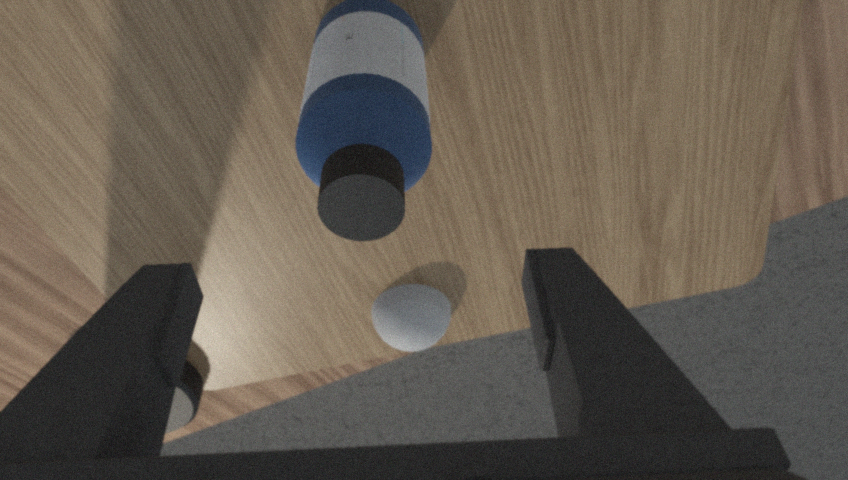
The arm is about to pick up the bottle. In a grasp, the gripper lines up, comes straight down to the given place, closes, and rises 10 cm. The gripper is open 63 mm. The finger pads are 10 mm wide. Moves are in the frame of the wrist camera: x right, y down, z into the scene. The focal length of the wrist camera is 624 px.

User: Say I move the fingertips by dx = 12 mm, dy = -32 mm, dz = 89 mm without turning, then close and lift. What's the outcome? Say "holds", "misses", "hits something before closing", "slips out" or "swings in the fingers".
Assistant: hits something before closing

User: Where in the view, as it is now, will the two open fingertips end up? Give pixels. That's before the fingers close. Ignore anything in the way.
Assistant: (329, 166) and (516, 159)

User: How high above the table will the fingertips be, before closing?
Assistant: 91 mm

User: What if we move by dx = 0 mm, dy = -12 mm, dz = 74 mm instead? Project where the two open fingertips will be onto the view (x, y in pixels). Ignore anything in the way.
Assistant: (284, 224) and (485, 216)

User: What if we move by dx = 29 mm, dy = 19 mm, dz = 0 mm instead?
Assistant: (350, 376) and (674, 362)

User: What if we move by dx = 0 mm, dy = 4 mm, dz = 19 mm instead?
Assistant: (229, 291) and (509, 279)

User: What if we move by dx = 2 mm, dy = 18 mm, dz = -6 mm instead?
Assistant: (200, 379) and (541, 364)

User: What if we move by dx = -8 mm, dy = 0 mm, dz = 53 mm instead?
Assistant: (238, 267) and (465, 257)

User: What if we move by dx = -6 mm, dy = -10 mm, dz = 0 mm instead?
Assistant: (166, 228) and (492, 215)

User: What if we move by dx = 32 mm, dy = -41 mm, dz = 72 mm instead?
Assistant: (385, 132) and (588, 125)

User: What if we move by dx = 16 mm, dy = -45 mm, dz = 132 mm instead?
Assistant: (354, 148) and (509, 142)
